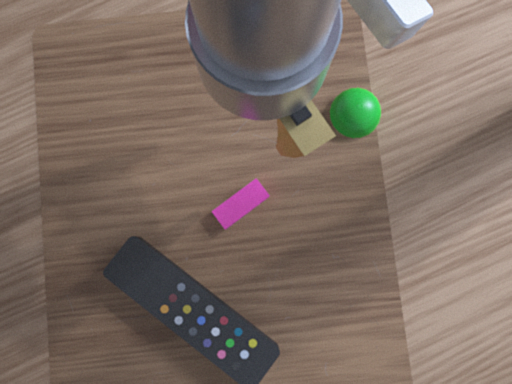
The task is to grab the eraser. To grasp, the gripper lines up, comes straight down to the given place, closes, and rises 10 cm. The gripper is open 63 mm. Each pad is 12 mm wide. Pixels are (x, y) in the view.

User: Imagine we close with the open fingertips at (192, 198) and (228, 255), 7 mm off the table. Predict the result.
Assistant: The fingers miss it, and close on air.
